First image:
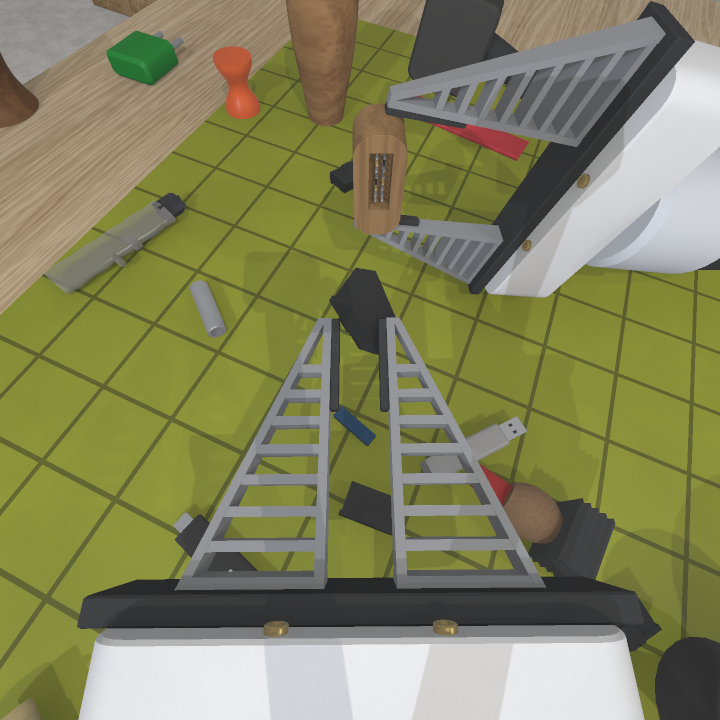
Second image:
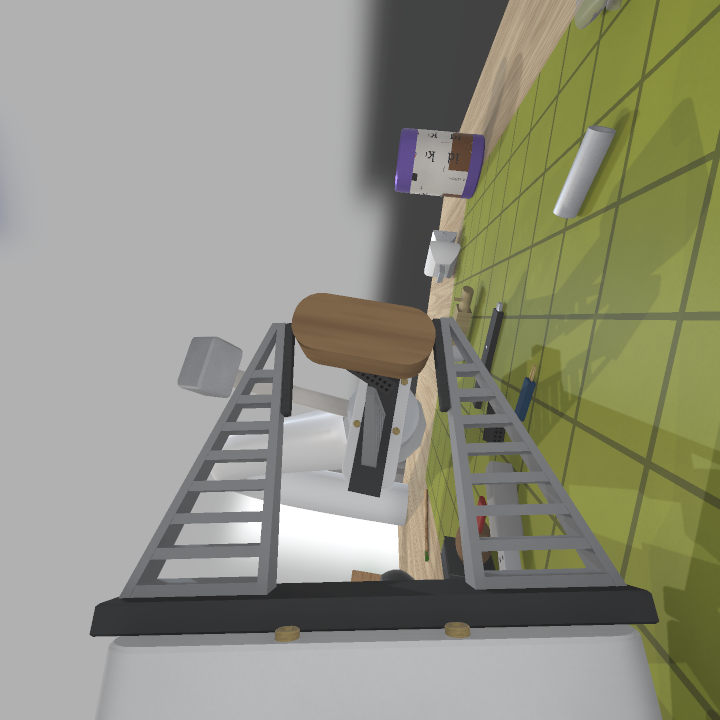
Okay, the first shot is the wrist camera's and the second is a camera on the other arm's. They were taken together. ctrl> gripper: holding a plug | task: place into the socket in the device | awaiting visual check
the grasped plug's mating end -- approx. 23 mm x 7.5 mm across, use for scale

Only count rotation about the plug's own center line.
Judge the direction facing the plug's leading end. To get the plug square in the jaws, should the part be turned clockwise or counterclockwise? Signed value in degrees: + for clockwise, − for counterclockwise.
-24
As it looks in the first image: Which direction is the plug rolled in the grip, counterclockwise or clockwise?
Counterclockwise
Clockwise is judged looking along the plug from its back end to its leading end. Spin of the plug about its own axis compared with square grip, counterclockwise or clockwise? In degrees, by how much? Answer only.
24° counterclockwise
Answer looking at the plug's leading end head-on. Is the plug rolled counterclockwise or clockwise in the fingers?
Clockwise
